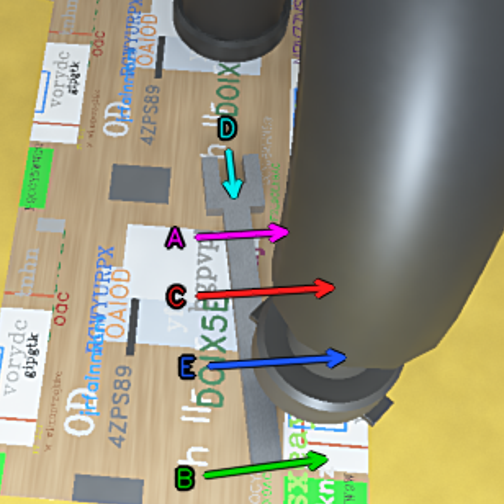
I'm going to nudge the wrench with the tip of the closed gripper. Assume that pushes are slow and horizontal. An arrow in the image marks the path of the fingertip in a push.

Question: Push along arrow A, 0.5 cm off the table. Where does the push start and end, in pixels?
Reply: From [197, 237] to [284, 232]

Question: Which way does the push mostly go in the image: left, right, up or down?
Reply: right

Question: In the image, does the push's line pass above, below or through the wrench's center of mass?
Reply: Above it

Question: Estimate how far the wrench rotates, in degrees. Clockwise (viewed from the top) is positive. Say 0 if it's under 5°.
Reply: 23
